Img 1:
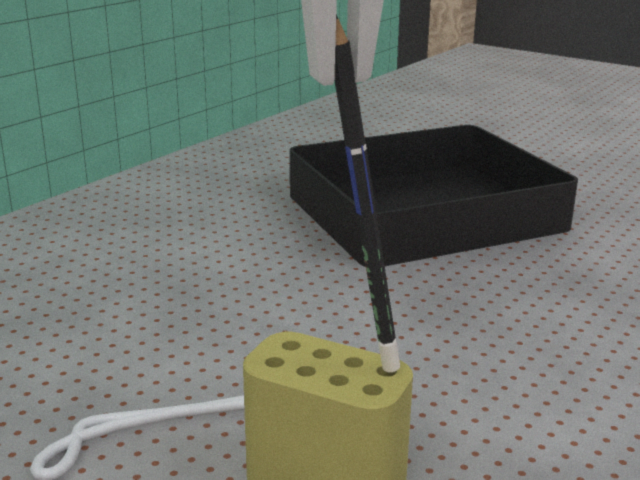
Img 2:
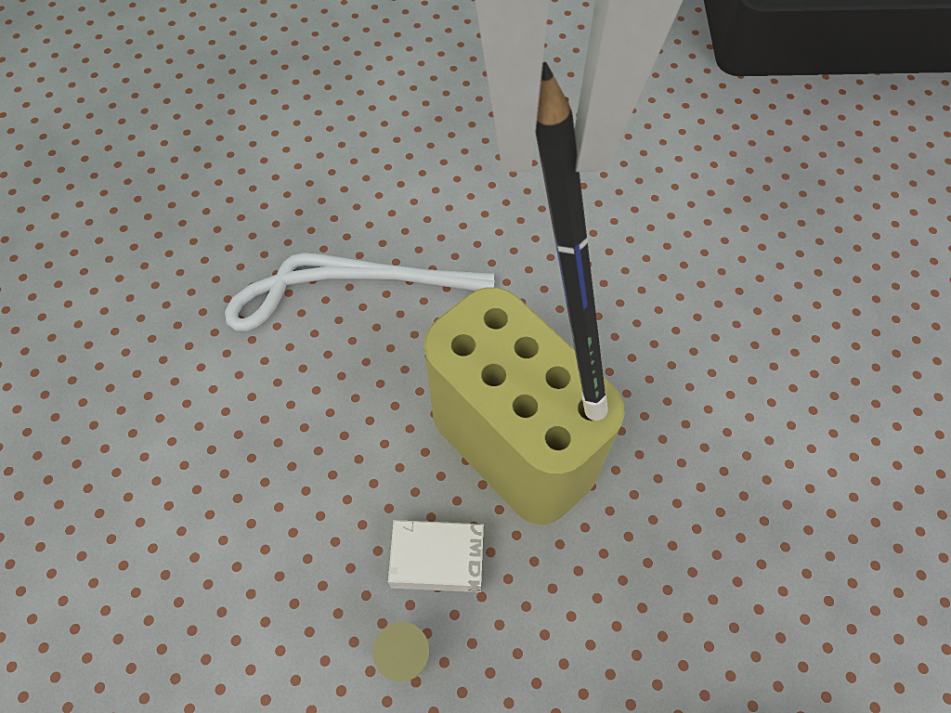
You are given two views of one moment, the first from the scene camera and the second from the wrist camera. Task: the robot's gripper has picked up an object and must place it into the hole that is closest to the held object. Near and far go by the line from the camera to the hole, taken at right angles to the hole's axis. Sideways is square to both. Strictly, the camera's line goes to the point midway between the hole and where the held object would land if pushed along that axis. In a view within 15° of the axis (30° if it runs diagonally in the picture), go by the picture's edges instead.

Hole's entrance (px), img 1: (386, 370)
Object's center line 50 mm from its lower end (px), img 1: (374, 260)
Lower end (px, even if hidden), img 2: (596, 410)
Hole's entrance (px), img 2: (590, 408)
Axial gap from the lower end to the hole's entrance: 2 mm

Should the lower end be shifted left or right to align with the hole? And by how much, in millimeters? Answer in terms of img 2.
Left, 2 mm

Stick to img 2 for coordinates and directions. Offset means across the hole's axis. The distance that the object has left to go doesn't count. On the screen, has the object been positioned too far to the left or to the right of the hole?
It has been positioned too far to the right.

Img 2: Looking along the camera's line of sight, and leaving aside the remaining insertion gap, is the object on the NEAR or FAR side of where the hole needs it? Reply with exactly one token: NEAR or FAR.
NEAR

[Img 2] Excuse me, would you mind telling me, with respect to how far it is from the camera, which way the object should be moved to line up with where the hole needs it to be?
Farther from the camera
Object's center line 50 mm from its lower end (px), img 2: (585, 337)
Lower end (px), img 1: (391, 368)

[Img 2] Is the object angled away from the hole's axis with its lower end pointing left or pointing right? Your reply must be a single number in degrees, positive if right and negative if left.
10

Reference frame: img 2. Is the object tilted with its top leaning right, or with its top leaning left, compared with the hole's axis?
Left
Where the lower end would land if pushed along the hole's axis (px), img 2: (595, 413)
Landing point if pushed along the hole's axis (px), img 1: (391, 372)
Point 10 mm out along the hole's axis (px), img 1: (387, 349)
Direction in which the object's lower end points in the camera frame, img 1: [0.17, 0.87, 0.47]

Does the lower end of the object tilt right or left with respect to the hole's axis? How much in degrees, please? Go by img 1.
Right, 10°

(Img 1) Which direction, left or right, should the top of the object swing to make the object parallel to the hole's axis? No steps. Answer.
Right
